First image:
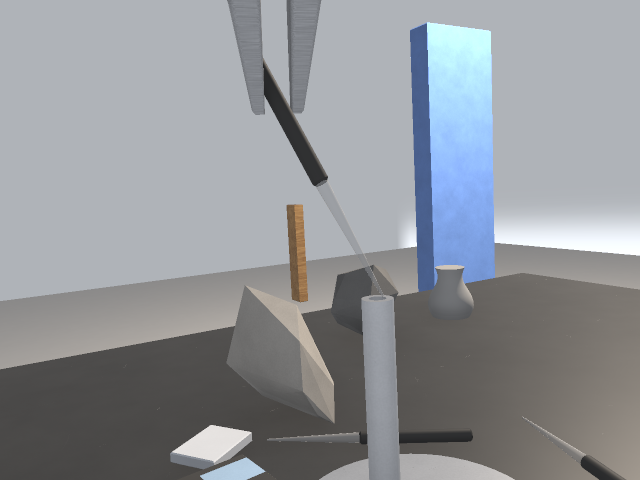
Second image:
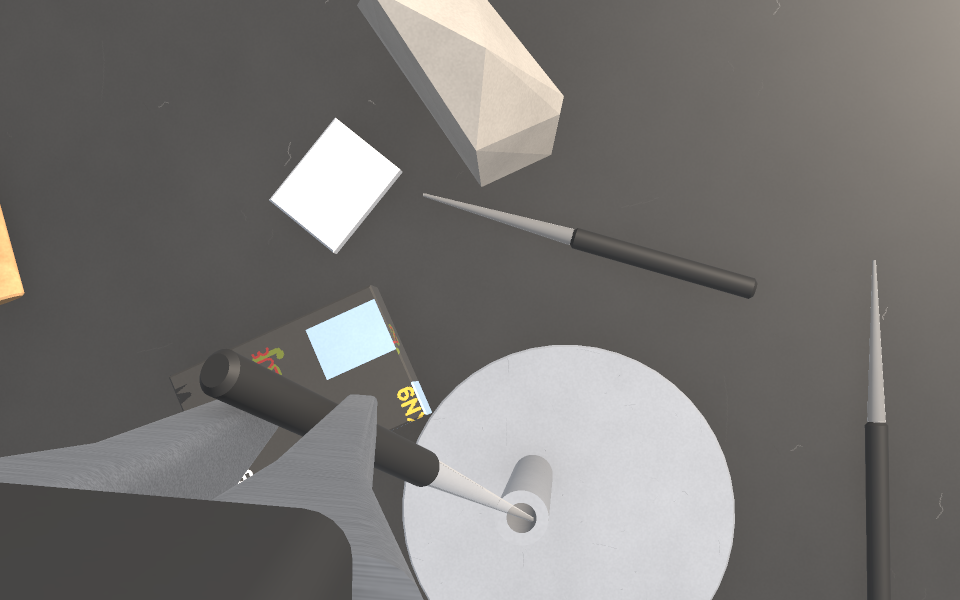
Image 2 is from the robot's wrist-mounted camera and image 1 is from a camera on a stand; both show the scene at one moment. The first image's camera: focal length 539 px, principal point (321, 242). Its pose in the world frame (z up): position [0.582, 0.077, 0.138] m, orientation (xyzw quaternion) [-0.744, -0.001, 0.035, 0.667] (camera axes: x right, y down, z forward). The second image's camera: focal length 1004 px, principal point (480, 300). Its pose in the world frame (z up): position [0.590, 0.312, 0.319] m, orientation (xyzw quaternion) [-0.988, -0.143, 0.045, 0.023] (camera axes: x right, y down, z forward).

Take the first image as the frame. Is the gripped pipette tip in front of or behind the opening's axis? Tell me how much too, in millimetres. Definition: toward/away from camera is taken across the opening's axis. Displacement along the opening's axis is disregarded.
Behind, 0.5 mm
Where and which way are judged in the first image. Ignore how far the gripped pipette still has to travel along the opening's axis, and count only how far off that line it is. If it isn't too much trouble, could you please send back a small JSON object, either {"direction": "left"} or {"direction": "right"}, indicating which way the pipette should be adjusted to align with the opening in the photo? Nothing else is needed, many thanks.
{"direction": "left"}
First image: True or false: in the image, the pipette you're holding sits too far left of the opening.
False
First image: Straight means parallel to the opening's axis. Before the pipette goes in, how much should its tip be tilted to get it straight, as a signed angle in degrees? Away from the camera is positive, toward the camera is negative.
+11°
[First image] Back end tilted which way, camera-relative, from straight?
Away from the camera.
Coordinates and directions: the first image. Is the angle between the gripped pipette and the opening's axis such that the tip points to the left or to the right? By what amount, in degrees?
Right, 26°
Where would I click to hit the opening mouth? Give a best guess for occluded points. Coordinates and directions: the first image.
(377, 298)
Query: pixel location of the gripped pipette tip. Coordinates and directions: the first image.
(383, 296)
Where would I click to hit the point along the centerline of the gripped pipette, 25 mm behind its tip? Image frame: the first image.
(351, 238)
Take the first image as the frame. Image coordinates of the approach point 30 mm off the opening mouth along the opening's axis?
(374, 218)
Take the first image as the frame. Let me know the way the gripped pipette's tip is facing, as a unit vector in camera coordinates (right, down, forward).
[0.47, 0.88, -0.13]
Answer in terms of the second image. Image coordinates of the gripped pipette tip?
(531, 519)
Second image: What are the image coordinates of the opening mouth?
(521, 517)
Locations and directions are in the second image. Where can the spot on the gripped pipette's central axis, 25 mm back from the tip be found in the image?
(483, 496)
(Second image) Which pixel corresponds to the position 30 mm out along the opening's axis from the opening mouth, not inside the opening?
(515, 542)
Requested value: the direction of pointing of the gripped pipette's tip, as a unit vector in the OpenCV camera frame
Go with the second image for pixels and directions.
[0.43, 0.36, 0.83]
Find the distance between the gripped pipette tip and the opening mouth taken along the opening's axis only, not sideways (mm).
0.4 mm
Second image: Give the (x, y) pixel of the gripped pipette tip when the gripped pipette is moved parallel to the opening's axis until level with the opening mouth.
(531, 519)
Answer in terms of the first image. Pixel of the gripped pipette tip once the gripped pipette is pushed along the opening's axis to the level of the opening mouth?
(383, 297)
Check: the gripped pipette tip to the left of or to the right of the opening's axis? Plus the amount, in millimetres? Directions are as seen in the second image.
Right, 2.2 mm
